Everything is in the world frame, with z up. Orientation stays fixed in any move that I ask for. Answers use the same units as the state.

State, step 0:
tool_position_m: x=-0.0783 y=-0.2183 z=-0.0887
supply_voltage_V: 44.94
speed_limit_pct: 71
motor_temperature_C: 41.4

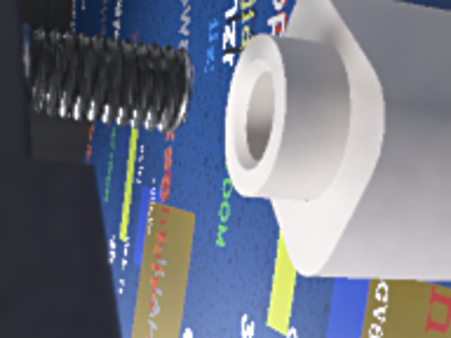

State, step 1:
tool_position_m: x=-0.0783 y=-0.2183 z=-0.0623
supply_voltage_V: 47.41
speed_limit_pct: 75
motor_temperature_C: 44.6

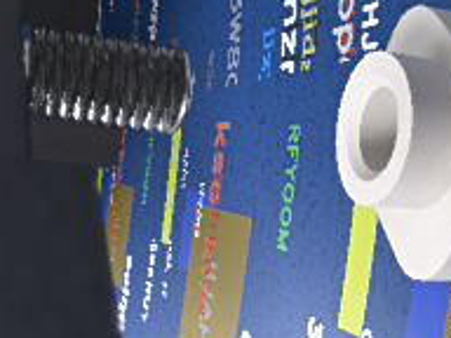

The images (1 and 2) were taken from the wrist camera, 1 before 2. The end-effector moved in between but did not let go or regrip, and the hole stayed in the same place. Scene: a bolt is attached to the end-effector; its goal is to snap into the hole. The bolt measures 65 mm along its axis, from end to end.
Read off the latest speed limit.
75%
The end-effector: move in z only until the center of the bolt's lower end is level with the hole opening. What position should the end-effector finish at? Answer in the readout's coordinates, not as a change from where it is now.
x=-0.0783 y=-0.2183 z=-0.1049
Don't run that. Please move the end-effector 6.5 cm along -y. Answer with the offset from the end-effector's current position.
x=0.0000 y=-0.0650 z=0.0000
